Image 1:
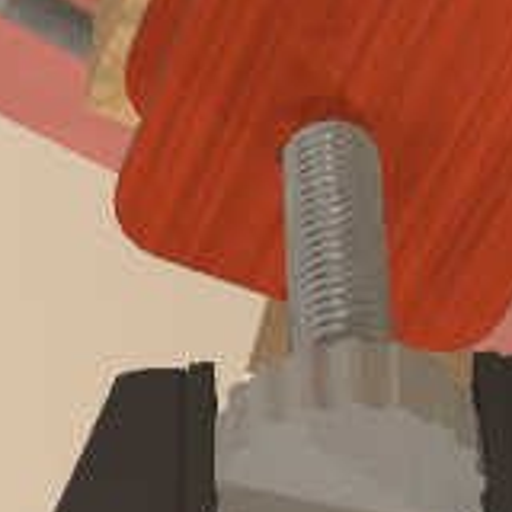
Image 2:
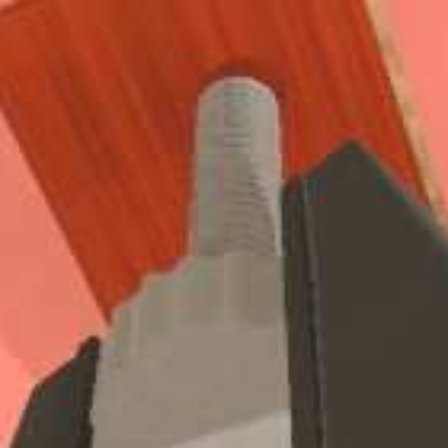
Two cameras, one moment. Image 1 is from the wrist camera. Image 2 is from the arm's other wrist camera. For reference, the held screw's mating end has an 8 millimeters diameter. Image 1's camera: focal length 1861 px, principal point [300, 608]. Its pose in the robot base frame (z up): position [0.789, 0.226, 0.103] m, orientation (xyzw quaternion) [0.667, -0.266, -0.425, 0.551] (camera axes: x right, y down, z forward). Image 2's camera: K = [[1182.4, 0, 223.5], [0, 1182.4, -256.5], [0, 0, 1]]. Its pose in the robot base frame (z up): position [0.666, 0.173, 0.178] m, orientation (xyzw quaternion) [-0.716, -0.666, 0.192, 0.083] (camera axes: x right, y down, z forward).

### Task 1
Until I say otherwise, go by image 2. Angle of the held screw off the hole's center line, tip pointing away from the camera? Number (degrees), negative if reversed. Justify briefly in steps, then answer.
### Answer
If it were straight, the held screw would be seen about 40° from end-on
It's seen about 33° from end-on
Its back end leans 40 - 33 = 7° nearer to the camera, so its tip points further from the camera
So: 7
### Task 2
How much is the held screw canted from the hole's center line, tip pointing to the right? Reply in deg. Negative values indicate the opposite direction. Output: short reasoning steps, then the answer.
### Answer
Tip at [237, 110]
30 mm back along its center line: [236, 355]
If it were straight, that would be at [276, 389]
The difference has a component of 34.1 px to the left
At about 14.06 px/mm, that's 34.1 / 14.06 = 2.4 mm
Its back end leans asin(2.4 / 30) = 5° that way, so its tip points to the right
So: 5
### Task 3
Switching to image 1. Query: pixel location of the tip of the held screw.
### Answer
[331, 157]
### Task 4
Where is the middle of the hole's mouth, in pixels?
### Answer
[320, 139]
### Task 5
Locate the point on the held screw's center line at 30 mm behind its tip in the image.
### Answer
[346, 426]
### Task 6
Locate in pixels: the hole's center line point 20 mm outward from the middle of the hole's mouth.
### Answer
[330, 277]
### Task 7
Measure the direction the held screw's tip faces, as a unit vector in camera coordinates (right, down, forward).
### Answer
[-0.03, -0.79, 0.61]
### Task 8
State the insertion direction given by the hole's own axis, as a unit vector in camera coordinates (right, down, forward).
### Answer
[-0.03, -0.70, 0.72]
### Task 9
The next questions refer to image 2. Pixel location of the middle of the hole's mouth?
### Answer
[243, 92]
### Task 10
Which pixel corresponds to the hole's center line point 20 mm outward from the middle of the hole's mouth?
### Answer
[267, 253]
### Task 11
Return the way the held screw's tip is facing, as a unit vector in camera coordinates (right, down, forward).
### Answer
[0.01, -0.28, 0.96]
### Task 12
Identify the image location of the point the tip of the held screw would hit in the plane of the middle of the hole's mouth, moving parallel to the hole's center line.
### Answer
[235, 95]
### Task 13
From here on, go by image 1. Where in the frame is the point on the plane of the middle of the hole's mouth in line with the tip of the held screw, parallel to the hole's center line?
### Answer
[330, 142]
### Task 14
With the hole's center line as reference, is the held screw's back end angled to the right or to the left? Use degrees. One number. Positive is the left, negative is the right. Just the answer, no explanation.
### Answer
1
